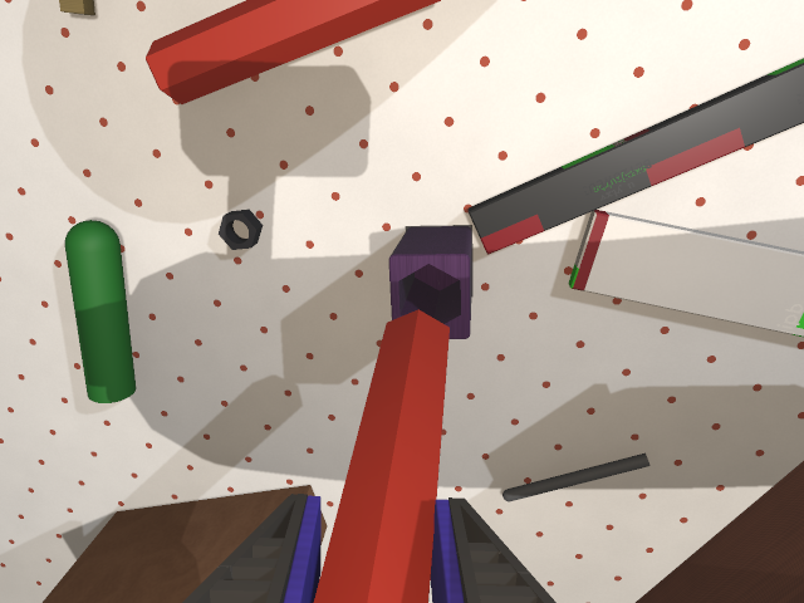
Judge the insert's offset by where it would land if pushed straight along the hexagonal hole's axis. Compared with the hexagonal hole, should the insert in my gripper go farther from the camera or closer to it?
It should go closer to the camera.

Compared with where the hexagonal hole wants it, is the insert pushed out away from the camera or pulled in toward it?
Pushed out

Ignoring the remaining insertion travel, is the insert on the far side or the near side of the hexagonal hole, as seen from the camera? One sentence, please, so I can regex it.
It is on the far side.

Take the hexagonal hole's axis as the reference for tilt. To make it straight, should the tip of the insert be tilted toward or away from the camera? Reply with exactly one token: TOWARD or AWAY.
AWAY

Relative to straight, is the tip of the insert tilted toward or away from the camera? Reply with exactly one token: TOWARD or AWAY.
TOWARD

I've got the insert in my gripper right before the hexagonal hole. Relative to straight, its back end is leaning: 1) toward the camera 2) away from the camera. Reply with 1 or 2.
2

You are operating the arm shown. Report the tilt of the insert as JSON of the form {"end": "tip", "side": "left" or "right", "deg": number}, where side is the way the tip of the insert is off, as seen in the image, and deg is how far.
{"end": "tip", "side": "left", "deg": 3}

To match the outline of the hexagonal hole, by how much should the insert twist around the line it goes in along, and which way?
Anticlockwise, 5°.

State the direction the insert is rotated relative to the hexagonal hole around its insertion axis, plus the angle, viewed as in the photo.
clockwise, 5°
